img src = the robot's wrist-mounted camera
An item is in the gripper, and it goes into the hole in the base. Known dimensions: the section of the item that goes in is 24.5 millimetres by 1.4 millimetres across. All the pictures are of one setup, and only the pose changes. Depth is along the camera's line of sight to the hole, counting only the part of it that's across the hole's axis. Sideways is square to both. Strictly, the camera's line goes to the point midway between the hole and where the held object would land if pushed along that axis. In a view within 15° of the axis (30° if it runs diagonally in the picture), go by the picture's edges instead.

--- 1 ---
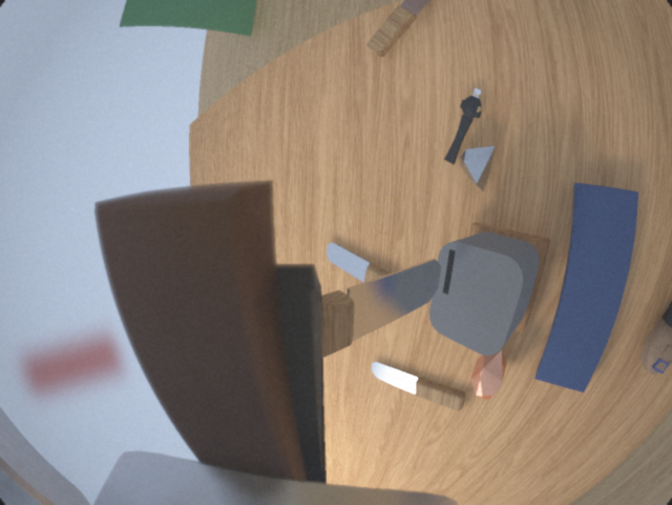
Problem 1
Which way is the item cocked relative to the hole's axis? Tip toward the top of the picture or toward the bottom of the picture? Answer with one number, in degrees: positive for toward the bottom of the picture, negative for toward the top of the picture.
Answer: 0
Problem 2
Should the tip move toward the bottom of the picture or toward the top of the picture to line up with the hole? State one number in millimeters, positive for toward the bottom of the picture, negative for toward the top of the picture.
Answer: 0.0
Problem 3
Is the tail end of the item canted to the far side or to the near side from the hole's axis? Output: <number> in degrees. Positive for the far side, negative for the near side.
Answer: 0
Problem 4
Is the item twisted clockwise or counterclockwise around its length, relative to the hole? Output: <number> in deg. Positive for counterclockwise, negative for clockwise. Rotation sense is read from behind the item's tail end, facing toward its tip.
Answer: 0
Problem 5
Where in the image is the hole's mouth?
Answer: (449, 272)

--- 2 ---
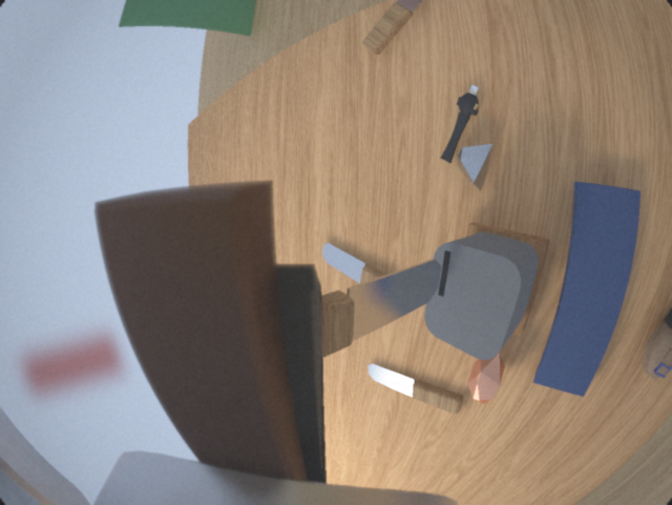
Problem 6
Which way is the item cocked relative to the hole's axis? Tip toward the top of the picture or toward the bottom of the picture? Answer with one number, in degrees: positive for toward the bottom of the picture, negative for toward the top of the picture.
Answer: 0
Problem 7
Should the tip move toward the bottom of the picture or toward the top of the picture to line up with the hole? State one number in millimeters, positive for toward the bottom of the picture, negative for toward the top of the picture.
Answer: -0.2
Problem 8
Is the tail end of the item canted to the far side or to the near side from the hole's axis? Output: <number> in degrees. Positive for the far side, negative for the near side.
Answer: 0
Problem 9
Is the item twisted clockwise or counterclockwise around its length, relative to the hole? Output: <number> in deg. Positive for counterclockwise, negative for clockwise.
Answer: 0
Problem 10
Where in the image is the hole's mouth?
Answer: (444, 274)

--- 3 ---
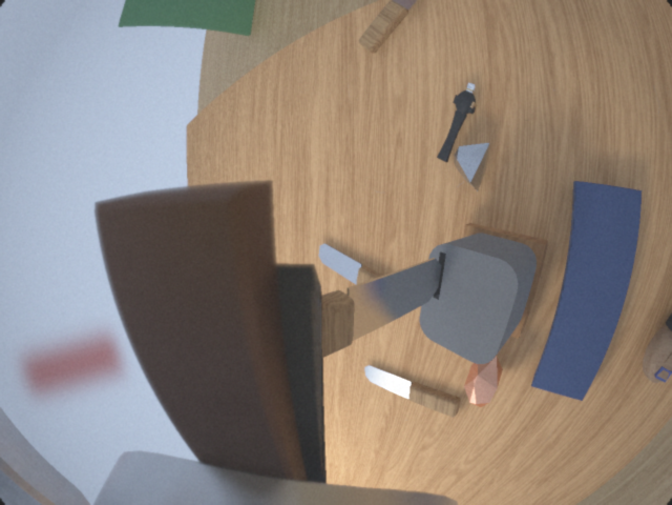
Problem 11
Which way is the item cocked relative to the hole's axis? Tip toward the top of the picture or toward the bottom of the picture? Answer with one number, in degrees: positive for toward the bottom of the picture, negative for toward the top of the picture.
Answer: 0
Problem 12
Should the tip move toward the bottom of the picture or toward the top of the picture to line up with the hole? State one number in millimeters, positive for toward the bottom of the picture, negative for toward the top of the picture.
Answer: 0.0
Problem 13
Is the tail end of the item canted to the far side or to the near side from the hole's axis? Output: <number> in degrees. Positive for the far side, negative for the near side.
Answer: 0
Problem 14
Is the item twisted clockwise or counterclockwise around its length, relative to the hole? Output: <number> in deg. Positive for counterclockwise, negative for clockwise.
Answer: 0
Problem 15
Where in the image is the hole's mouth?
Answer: (439, 276)

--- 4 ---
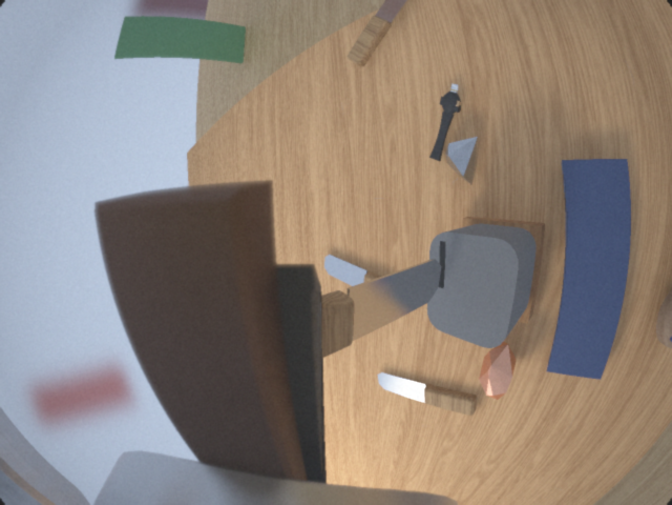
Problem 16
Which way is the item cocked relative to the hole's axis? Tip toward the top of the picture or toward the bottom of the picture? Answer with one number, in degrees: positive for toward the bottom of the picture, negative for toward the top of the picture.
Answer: 0
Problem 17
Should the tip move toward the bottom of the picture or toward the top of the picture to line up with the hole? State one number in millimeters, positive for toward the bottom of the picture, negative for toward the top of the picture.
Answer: -5.4
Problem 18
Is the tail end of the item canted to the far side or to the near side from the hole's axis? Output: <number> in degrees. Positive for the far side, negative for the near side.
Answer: 0
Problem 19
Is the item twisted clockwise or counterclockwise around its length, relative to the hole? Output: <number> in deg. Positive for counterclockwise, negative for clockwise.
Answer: -6
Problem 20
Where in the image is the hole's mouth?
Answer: (442, 265)

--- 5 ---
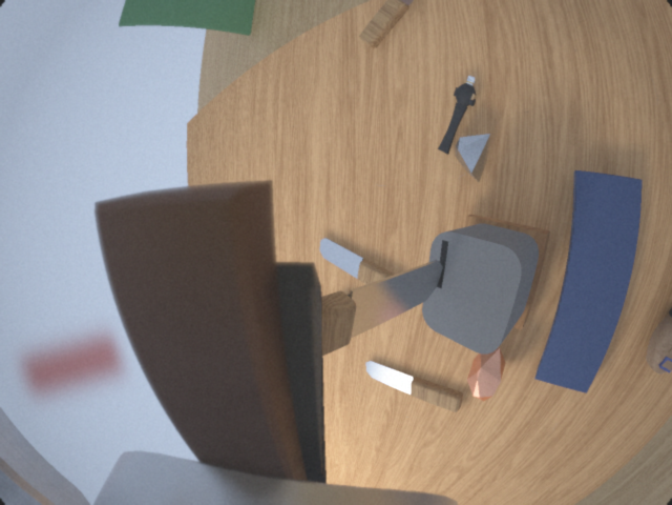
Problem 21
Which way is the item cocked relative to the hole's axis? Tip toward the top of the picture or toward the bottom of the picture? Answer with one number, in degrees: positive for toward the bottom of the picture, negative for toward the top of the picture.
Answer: 0
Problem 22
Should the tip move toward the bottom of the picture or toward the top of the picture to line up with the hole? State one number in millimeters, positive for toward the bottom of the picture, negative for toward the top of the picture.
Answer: -5.4
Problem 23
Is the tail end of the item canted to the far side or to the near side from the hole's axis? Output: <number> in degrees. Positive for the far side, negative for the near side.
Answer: 0
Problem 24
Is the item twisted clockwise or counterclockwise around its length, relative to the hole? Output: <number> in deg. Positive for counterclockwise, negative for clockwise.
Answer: -9
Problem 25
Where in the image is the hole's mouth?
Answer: (442, 264)

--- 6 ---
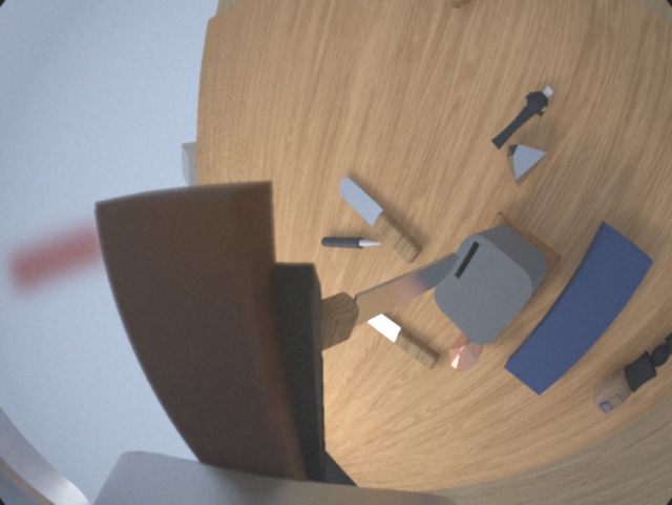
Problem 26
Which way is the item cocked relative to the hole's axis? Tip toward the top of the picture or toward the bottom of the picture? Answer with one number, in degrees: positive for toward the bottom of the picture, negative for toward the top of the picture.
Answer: -1
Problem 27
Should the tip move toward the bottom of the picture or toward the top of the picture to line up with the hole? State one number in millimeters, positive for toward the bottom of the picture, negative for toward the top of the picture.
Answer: 0.8
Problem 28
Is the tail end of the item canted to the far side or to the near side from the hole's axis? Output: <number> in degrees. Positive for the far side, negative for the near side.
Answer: 6
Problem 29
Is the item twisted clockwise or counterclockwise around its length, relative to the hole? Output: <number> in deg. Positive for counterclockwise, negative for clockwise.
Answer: -3
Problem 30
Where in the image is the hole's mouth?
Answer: (466, 260)

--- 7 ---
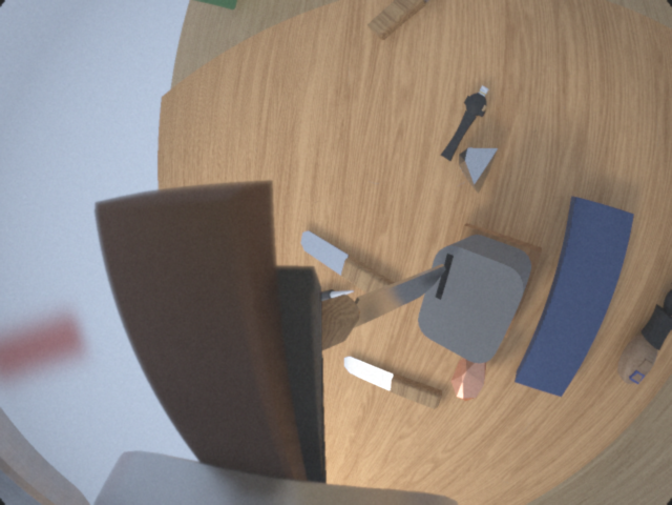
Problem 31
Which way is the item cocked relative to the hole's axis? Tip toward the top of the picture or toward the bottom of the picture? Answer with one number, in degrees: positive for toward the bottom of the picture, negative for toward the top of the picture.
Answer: 4
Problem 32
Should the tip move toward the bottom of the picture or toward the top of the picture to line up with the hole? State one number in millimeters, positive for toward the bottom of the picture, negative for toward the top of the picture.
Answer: 1.5
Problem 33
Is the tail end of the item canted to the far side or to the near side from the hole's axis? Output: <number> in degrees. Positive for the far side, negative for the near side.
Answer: 6
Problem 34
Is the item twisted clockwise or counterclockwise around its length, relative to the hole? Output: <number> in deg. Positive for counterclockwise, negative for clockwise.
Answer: -22
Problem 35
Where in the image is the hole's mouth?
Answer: (444, 277)

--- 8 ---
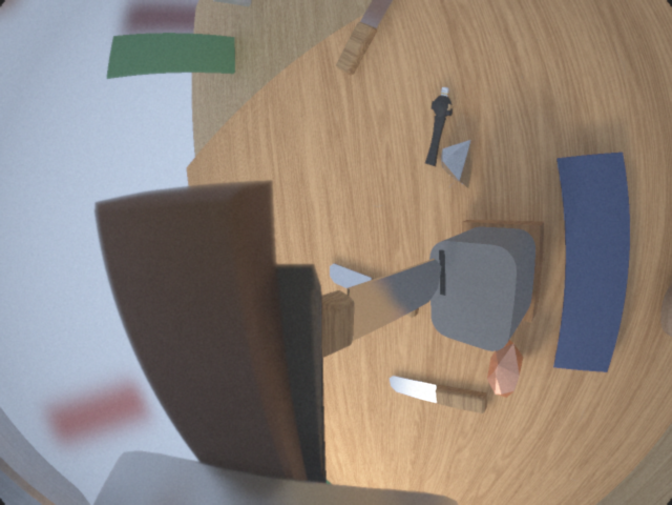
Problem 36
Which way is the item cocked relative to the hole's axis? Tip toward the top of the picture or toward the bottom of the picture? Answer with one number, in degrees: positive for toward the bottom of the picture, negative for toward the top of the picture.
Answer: 3
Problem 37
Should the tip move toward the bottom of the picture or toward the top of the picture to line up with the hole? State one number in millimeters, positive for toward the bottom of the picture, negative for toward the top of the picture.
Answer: -1.1
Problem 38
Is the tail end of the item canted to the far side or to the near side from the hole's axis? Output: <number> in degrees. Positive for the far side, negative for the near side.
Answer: -2
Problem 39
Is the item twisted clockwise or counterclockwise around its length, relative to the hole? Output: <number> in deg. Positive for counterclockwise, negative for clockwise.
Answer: -9
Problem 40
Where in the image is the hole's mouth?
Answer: (442, 273)
